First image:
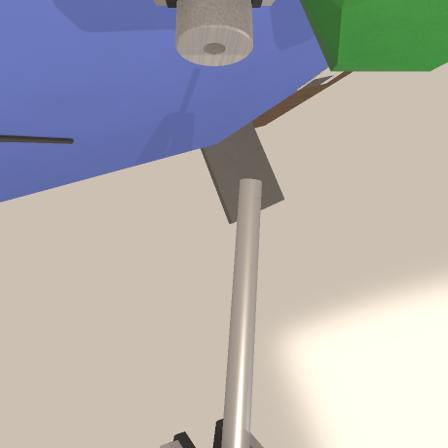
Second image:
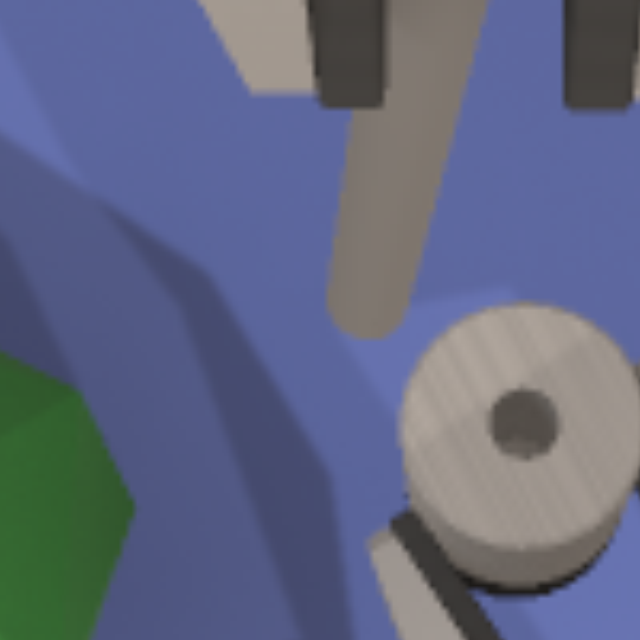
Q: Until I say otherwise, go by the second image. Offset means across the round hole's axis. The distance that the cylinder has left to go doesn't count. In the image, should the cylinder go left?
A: No
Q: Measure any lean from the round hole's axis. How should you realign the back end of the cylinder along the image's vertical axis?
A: Tilt it down
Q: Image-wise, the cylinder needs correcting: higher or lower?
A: Lower
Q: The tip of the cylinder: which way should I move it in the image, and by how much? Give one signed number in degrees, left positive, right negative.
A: -6°
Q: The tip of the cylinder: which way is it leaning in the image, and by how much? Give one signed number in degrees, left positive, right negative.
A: 6°
